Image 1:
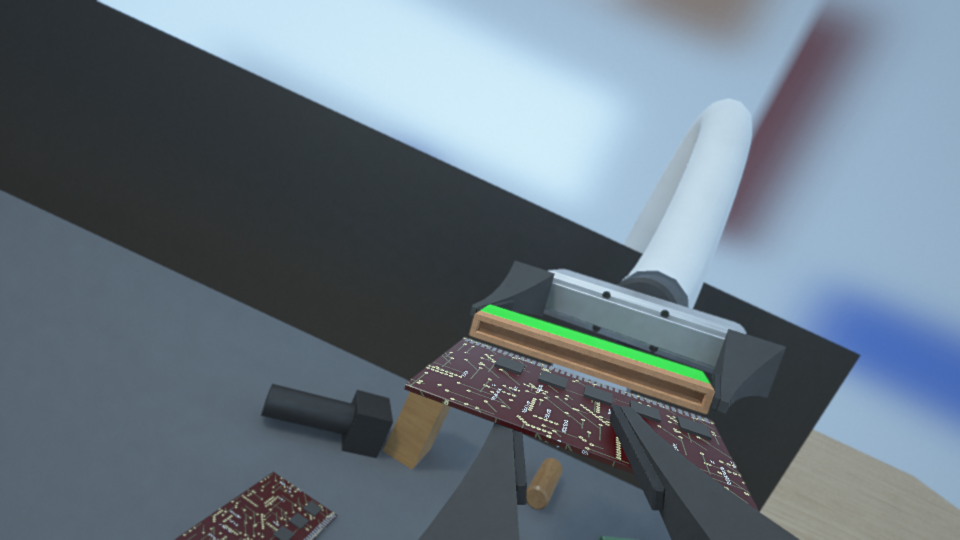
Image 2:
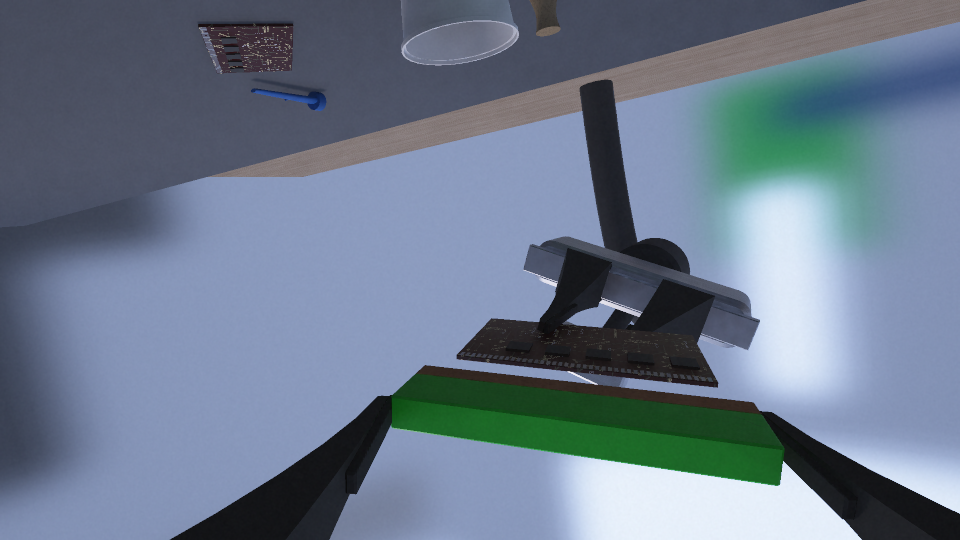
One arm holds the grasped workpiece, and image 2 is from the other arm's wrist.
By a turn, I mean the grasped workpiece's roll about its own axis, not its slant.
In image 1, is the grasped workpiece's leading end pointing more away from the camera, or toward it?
Away
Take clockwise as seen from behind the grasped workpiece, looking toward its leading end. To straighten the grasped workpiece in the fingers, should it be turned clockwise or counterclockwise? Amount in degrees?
Counterclockwise, 14°
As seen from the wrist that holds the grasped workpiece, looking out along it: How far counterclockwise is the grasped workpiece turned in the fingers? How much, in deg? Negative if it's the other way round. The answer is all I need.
-14
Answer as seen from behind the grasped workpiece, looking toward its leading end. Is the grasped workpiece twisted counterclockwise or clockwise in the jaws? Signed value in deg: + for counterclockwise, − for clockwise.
-14
